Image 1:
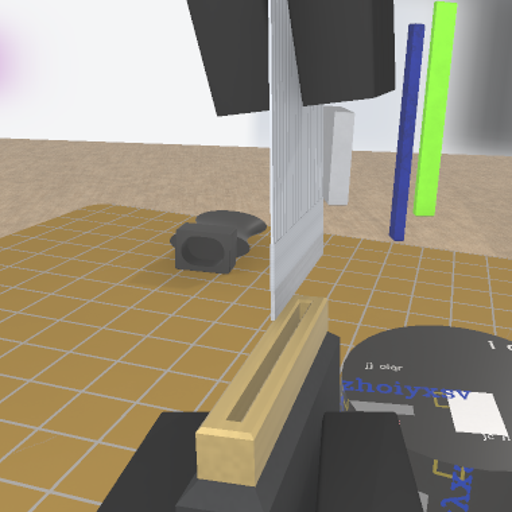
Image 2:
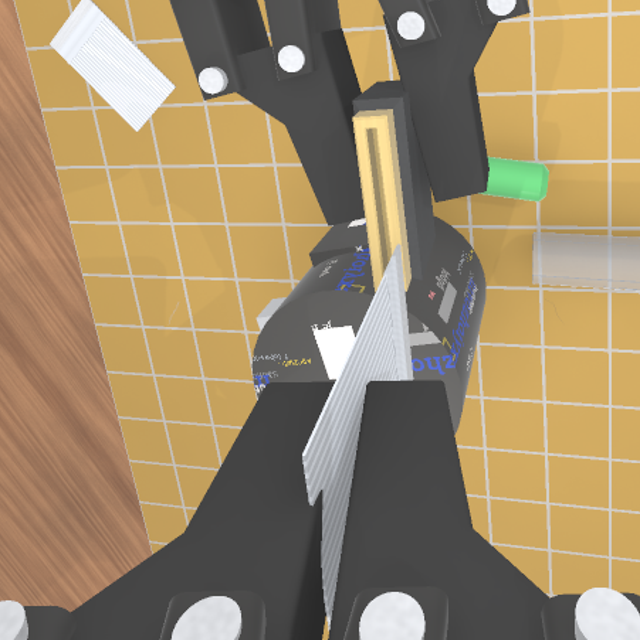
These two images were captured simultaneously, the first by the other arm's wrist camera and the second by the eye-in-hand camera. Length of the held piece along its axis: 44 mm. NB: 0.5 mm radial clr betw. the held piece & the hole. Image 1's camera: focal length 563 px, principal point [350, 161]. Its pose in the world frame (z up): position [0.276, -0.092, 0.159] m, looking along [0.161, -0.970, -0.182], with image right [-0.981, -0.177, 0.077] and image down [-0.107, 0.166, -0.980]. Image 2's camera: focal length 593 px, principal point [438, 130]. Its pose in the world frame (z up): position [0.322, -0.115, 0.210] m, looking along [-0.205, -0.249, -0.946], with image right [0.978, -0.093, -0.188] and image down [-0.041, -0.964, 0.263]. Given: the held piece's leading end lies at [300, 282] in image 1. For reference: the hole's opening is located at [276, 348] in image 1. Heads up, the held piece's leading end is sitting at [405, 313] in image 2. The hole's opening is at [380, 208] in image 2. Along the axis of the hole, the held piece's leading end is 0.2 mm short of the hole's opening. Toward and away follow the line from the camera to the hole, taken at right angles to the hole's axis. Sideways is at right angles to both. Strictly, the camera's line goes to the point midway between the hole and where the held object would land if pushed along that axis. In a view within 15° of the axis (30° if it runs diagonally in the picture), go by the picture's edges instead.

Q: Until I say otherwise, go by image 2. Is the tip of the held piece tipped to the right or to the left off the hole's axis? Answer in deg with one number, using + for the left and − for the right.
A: -0.6
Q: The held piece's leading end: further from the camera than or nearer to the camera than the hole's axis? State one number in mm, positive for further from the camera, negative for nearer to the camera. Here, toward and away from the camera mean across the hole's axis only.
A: 16
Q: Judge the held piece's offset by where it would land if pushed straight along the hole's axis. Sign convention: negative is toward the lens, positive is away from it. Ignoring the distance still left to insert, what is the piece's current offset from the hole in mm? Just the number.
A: 16
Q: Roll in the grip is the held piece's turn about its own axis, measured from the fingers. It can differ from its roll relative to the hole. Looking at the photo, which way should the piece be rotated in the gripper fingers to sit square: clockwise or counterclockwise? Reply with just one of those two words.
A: clockwise
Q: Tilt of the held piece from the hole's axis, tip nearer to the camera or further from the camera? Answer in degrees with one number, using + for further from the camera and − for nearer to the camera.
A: -0.3
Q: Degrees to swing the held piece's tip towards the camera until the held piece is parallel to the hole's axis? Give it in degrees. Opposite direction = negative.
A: -0.3
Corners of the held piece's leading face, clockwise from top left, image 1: [319, 254], [322, 254], [276, 318], [272, 318]
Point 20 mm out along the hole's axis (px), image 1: [272, 176]
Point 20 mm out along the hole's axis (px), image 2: [346, 267]
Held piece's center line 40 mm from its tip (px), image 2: [333, 528]
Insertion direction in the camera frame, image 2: [0.12, -0.25, 0.96]
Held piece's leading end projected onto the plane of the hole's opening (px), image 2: [405, 312]
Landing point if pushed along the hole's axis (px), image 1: [300, 283]
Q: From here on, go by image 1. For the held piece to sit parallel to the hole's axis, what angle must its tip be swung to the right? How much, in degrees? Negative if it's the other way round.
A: 0.6
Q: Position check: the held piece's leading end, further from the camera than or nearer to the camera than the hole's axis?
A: Further
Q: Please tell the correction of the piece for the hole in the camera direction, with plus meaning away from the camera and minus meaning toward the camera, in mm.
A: -19 mm
